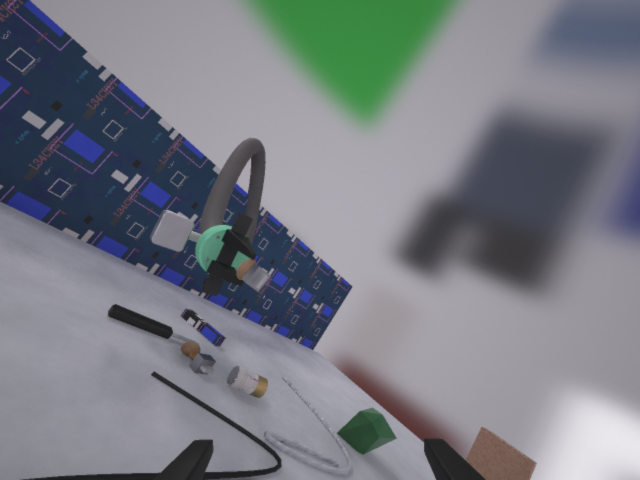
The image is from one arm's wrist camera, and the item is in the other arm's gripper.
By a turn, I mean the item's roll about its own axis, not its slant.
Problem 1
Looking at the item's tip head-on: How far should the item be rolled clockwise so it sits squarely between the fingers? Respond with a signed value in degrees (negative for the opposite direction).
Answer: -16.0
